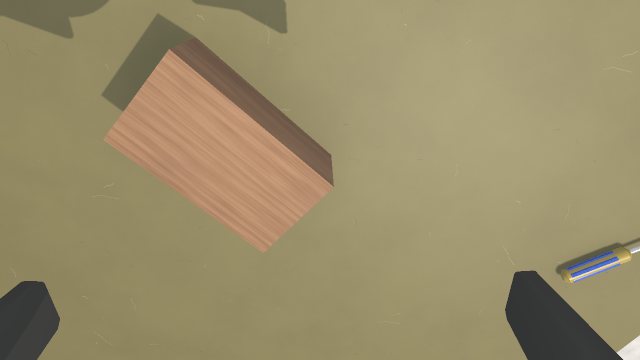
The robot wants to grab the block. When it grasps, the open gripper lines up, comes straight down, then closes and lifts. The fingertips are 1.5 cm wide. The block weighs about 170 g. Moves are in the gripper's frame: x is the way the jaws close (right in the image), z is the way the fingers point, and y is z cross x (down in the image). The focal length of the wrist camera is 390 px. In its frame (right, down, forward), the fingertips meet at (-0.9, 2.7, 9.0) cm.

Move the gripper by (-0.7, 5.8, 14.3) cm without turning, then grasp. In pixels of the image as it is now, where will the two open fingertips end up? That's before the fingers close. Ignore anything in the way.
(210, 205) and (379, 201)

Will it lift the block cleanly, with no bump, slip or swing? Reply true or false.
false
